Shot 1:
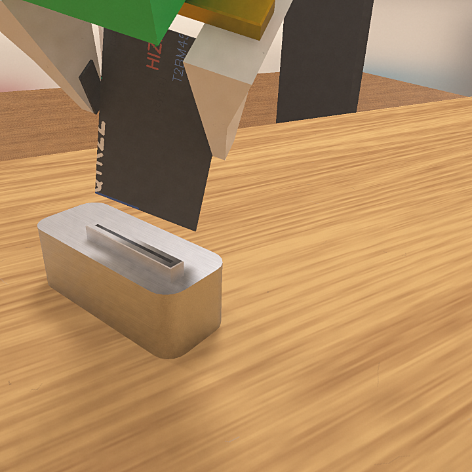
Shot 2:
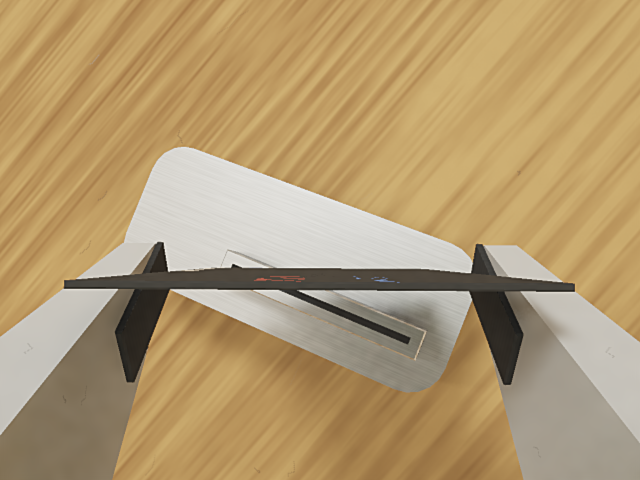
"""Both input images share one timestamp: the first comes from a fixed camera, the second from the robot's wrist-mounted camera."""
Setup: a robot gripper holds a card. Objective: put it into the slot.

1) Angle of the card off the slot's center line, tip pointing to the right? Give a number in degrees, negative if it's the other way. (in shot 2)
-12.4
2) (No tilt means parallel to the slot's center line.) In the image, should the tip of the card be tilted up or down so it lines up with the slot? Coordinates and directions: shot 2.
down
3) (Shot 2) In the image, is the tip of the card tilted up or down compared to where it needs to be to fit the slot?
up
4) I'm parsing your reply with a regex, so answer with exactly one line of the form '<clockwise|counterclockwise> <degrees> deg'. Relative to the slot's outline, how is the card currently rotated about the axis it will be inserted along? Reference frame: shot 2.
counterclockwise 21.3 deg
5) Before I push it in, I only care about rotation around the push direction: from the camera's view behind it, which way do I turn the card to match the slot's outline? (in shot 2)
Clockwise
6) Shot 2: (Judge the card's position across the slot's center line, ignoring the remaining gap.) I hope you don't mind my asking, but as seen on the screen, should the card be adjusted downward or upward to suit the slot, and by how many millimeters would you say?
Downward, 8 mm
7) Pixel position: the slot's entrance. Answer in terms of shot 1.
(131, 242)
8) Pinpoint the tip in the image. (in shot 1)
(144, 212)
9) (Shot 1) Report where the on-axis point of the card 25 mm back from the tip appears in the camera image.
(150, 167)
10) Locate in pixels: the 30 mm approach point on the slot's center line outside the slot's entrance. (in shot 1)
(127, 185)
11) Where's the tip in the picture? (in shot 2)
(319, 269)
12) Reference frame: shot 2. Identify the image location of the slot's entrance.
(316, 302)
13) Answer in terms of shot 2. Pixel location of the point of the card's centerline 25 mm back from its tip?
(319, 272)
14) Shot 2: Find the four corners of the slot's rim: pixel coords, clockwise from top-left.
(233, 263), (409, 337), (406, 344), (230, 270)
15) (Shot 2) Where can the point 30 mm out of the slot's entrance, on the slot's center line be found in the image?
(287, 301)
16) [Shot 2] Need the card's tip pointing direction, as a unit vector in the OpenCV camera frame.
[0.00, 0.03, 1.00]
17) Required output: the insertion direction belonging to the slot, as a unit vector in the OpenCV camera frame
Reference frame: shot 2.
[0.22, 0.11, 0.97]
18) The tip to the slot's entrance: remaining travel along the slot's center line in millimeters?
13 mm
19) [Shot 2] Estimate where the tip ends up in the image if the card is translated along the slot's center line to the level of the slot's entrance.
(329, 272)
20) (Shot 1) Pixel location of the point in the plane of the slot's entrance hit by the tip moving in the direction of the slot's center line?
(146, 235)
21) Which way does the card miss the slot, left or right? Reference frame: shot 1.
right
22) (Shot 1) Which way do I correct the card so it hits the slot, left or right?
left
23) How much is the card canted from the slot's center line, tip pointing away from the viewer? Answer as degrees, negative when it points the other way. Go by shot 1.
+10.2
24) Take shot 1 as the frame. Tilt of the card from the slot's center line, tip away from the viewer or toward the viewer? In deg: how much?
10.2° away
